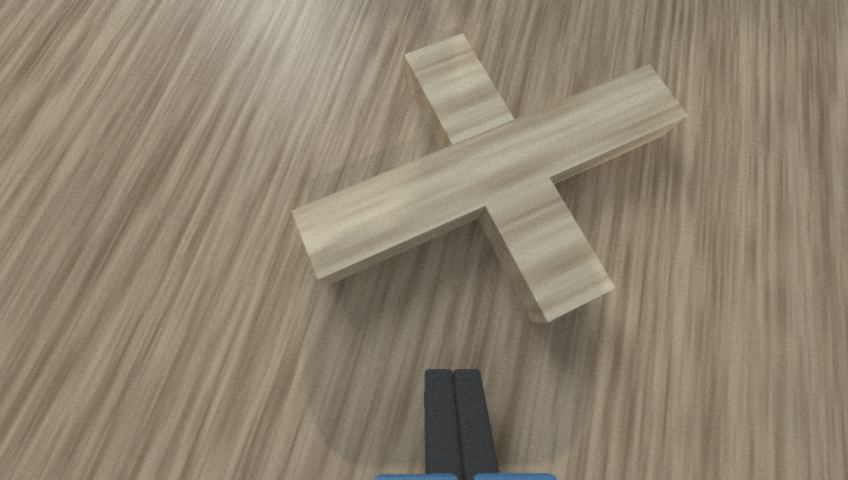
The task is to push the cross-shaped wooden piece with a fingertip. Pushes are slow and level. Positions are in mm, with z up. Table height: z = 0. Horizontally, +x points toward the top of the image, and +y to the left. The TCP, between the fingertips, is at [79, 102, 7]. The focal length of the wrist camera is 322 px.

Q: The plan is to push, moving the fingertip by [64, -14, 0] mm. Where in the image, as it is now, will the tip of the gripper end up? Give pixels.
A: [489, 179]

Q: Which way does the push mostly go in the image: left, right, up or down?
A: up

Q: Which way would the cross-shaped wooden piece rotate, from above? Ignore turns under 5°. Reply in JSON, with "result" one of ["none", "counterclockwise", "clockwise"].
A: {"result": "none"}

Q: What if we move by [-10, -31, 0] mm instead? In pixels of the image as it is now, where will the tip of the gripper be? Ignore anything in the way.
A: [561, 421]
